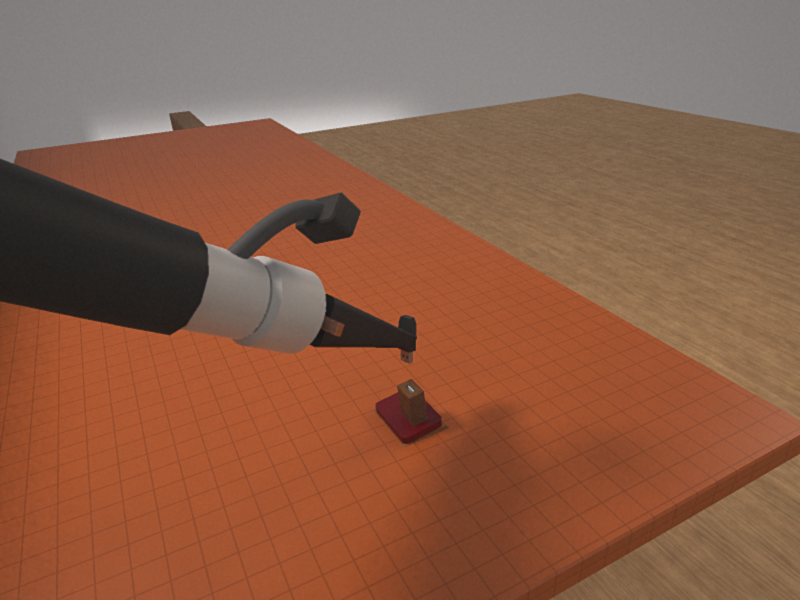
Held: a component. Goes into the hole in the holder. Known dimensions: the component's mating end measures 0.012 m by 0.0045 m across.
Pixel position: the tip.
(406, 361)
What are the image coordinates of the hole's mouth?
(410, 388)
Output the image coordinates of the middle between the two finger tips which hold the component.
(406, 338)
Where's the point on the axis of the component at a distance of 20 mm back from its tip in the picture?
(407, 341)
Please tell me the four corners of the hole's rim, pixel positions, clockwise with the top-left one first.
(404, 386), (409, 384), (415, 390), (411, 392)
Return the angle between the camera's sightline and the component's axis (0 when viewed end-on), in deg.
68
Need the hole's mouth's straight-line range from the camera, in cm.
56.2 cm
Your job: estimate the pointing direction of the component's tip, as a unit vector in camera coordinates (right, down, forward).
[-0.02, 0.96, 0.27]
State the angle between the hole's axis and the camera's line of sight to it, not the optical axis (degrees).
50
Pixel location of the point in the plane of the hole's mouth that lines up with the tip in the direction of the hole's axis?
(410, 387)
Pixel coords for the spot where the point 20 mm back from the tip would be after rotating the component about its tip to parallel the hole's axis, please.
(404, 344)
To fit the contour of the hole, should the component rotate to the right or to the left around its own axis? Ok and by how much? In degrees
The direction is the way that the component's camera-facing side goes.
Unclear from this view: somewhere between 38° left and 8° left. I'd look again from closer, or from another side.
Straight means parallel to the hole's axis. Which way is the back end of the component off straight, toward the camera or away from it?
Away from the camera, by 16°.
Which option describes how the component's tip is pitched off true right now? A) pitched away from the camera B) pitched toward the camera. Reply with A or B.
B
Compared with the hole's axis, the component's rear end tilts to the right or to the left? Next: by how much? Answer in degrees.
9° right
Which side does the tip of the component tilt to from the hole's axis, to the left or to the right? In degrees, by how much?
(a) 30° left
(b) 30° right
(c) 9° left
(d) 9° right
c
